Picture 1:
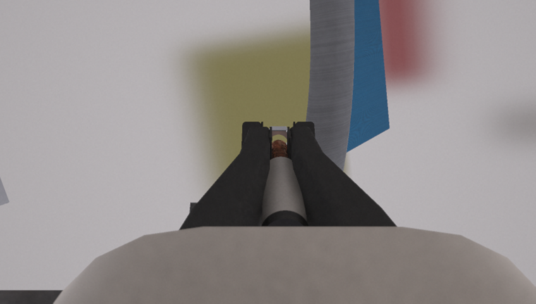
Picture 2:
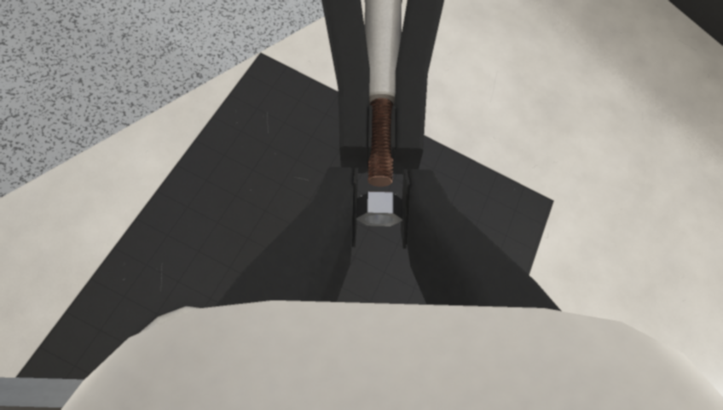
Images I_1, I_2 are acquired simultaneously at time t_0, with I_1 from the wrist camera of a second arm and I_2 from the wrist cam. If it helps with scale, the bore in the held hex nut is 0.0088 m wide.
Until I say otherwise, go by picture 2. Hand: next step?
It's lined up and straight, so push it straight on.
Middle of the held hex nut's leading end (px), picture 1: (278, 143)
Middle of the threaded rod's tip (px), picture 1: (278, 147)
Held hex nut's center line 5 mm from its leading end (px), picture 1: (278, 140)
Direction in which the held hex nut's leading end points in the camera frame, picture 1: [0.00, 0.34, -0.94]
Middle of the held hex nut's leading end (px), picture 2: (379, 198)
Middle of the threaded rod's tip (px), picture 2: (380, 182)
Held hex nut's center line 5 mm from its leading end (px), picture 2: (379, 214)
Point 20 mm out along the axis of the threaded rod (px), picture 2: (379, 243)
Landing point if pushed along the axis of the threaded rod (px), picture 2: (380, 182)
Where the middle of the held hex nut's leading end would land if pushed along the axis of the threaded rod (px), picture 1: (278, 147)
